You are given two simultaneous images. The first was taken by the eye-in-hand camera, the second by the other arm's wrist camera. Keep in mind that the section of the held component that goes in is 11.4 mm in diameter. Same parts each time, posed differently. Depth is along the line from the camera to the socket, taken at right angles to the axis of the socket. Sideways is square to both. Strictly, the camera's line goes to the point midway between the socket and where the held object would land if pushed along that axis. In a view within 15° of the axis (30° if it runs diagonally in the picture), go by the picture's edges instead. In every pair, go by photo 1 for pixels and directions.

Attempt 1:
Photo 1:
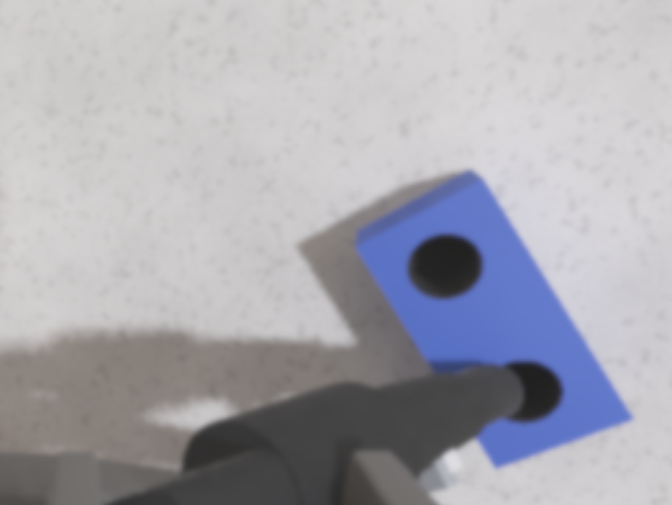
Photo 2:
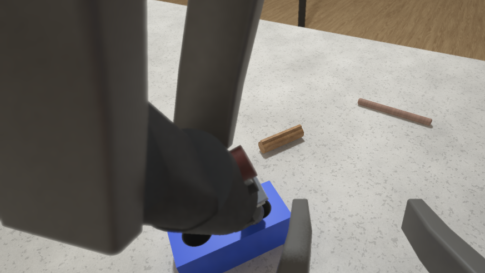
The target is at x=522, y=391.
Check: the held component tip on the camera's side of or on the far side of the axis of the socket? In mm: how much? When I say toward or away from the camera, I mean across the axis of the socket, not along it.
camera's side, 4 mm
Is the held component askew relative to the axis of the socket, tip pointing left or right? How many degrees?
right, 26.2°

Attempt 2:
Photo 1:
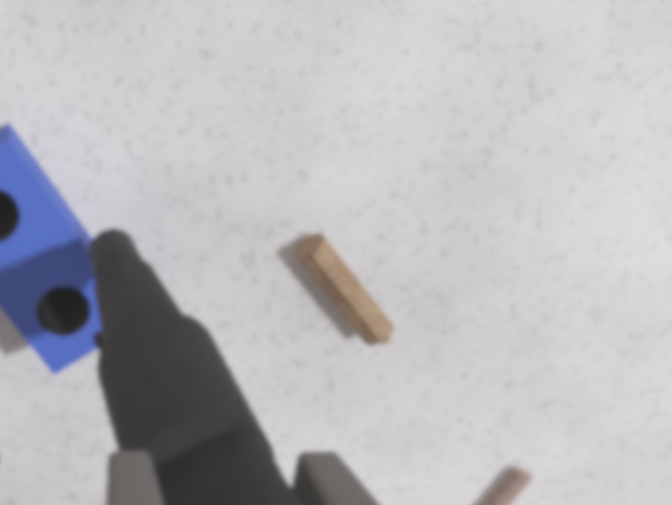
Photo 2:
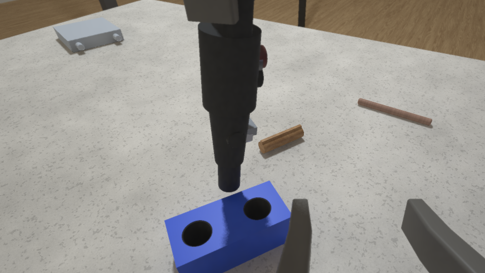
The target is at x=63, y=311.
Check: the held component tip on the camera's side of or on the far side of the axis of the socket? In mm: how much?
camera's side, 14 mm
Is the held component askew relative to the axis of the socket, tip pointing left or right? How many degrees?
left, 2.1°
